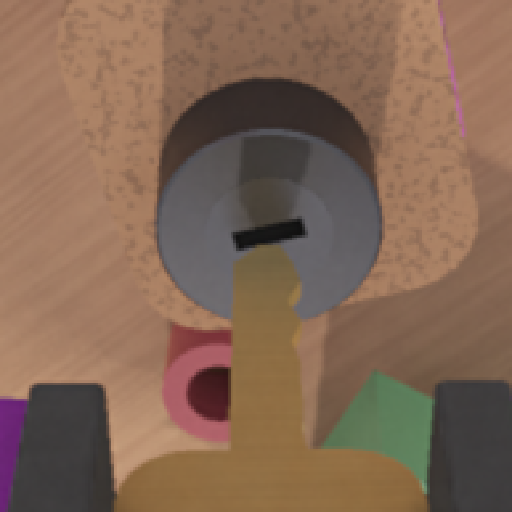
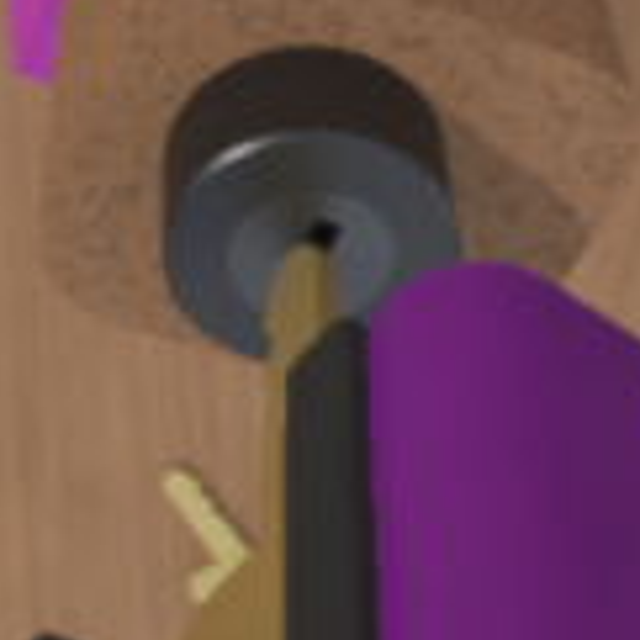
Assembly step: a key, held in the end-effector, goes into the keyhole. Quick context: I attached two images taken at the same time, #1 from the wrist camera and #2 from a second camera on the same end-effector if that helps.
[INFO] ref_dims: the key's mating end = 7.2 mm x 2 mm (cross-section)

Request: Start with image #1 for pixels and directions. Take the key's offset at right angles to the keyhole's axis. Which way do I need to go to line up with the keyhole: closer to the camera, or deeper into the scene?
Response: Closer to the camera.
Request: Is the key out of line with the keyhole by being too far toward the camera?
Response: No
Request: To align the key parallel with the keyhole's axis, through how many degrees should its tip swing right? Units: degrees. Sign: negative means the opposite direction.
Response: -1
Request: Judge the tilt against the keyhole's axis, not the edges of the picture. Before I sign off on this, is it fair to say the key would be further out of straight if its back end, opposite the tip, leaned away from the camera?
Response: Yes
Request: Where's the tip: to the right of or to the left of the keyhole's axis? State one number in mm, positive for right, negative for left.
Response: 0
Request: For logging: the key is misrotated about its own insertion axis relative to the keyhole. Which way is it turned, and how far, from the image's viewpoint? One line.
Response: clockwise 14 degrees
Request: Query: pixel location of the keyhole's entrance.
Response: [269, 234]
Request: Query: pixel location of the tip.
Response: [269, 253]
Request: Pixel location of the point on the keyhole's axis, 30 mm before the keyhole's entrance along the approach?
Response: [276, 411]
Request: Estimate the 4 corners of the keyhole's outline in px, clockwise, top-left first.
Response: [230, 232], [302, 216], [307, 235], [236, 251]
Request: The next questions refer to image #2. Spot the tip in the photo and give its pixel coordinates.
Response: [298, 261]
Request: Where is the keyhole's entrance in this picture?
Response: [311, 258]
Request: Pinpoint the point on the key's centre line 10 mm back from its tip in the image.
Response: [297, 339]
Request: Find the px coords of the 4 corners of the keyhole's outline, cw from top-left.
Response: [317, 218], [344, 226], [305, 296], [279, 288]
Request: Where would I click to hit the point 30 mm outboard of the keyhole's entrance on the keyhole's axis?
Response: [332, 532]
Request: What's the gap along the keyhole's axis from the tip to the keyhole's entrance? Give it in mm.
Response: 1 mm
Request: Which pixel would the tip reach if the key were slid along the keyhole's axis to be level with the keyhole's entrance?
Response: [297, 250]
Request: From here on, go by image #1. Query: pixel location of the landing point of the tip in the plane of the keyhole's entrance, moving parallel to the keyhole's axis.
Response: [269, 245]
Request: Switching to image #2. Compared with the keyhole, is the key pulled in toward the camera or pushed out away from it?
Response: Pulled in
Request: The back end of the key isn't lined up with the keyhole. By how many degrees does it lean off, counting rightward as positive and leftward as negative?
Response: -2°
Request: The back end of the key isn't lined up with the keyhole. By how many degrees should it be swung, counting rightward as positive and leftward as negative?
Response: +2°
